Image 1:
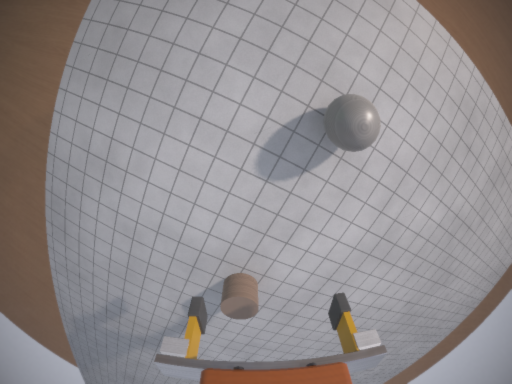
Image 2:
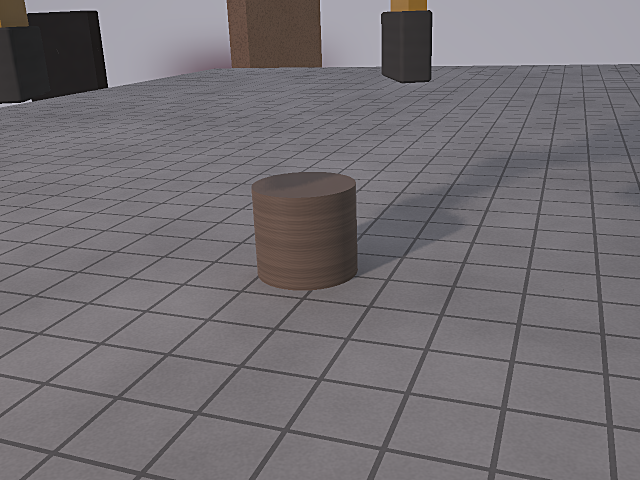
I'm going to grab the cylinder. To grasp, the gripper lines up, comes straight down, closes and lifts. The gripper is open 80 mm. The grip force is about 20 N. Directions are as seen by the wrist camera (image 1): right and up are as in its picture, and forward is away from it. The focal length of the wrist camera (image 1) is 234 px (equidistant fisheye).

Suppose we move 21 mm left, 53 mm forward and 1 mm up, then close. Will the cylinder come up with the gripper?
No
